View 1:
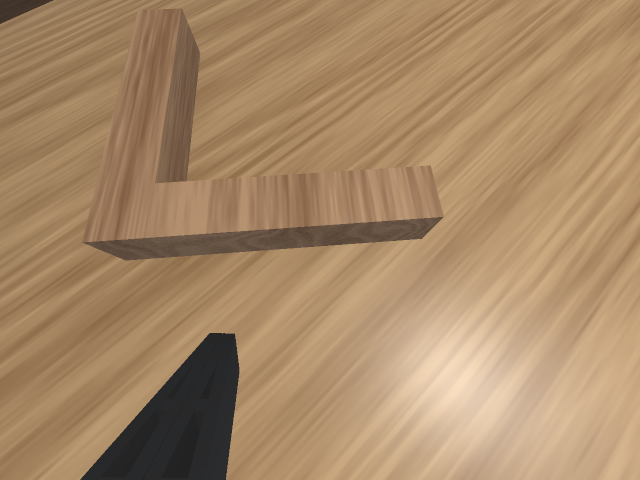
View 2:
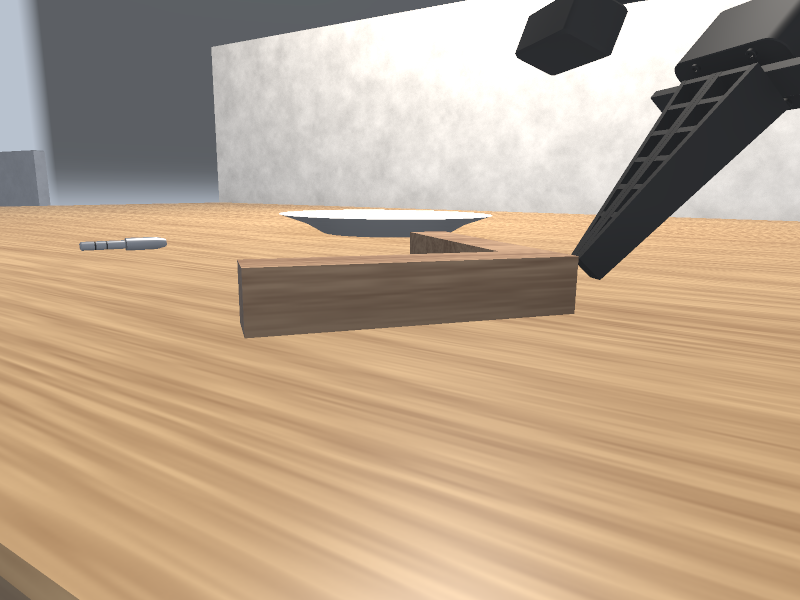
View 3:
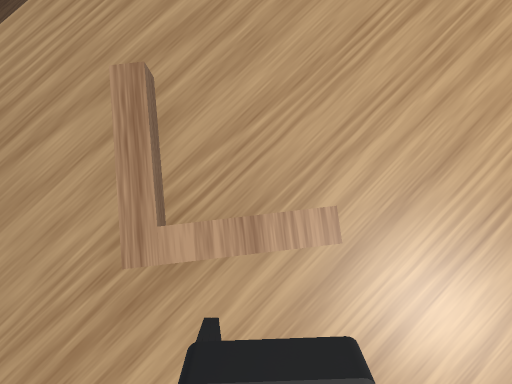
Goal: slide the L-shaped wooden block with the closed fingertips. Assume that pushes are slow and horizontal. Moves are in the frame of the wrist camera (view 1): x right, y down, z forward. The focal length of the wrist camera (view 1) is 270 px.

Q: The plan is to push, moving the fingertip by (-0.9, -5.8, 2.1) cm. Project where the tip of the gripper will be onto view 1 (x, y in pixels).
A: (221, 194)

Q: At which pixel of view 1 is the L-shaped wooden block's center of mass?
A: (216, 161)

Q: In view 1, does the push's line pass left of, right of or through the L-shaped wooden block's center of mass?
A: Through it

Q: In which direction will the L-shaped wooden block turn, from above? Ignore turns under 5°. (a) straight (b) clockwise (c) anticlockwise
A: a
